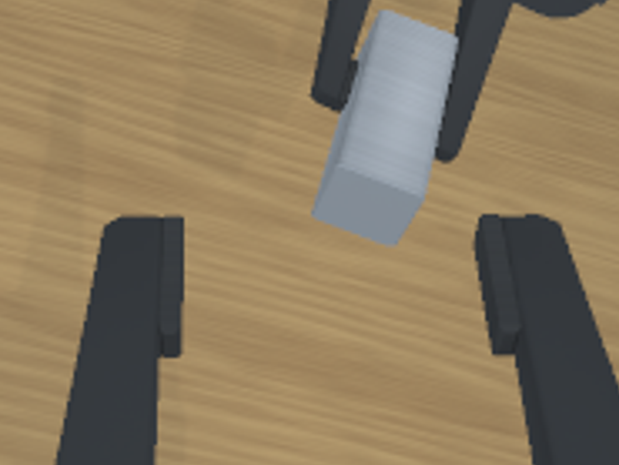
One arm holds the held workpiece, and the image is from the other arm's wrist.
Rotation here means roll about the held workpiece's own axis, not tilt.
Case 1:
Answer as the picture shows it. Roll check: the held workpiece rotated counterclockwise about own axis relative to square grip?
yes

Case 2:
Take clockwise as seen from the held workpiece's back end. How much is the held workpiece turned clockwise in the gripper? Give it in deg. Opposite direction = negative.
6.0

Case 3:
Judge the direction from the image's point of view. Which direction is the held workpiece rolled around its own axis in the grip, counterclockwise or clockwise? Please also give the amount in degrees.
6.0° counterclockwise
